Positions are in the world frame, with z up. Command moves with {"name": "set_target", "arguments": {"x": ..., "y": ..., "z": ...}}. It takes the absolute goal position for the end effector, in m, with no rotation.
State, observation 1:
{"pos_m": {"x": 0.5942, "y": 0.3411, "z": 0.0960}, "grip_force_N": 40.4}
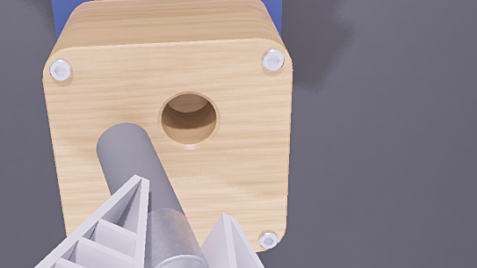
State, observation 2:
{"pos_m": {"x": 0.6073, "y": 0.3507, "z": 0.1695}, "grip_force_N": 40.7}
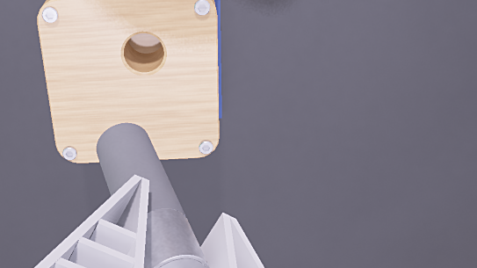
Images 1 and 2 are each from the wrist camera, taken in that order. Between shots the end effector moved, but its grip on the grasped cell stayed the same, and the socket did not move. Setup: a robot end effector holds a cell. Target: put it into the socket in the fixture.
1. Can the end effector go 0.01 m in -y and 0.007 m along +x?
{"name": "set_target", "arguments": {"x": 0.6143, "y": 0.3407, "z": 0.1695}}
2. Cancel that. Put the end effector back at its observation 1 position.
{"name": "set_target", "arguments": {"x": 0.5942, "y": 0.3411, "z": 0.0960}}
